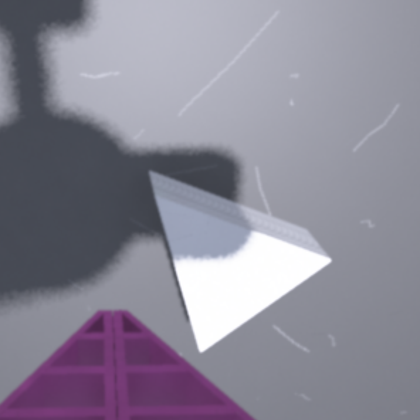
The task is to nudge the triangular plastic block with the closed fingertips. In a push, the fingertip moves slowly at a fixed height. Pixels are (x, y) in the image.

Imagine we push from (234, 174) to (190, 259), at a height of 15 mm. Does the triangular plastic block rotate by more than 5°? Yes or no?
Yes
